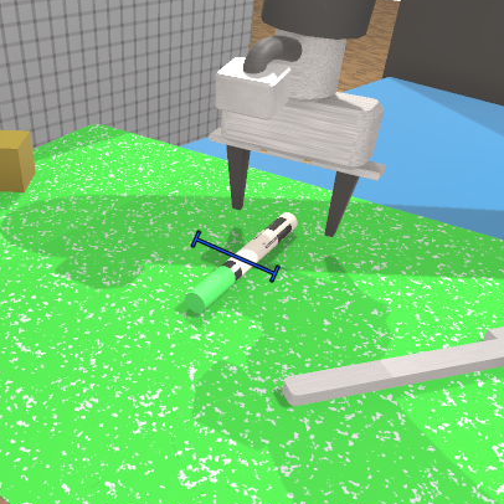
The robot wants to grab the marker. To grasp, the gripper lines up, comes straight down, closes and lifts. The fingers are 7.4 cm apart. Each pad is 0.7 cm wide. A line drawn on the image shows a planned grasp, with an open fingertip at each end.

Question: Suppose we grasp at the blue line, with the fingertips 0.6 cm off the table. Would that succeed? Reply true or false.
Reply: true
